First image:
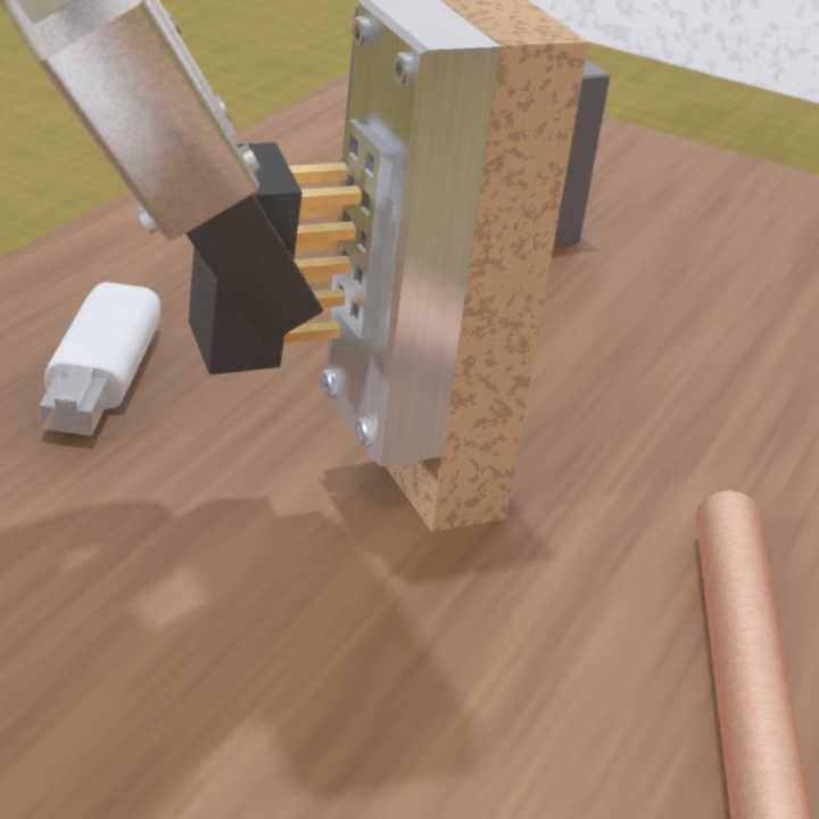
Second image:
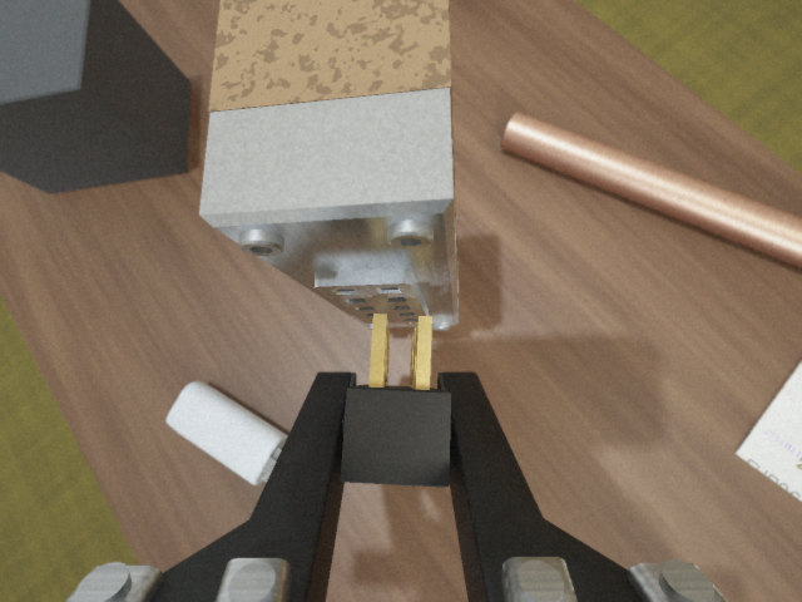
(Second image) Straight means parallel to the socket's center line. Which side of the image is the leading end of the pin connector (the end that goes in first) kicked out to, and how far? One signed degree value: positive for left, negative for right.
-3°
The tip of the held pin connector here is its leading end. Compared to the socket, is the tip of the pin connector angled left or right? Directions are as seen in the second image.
Right.
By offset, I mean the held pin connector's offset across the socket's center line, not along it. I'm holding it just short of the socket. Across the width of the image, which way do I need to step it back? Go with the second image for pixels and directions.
To the left.
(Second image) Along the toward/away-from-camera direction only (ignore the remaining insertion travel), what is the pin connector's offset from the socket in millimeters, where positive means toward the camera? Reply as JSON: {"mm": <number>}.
{"mm": -1.8}
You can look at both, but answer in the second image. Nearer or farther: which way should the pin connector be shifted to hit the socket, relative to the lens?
Nearer
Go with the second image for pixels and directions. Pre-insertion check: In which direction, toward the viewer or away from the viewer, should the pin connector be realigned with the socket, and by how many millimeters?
Toward the viewer, 1.8 mm
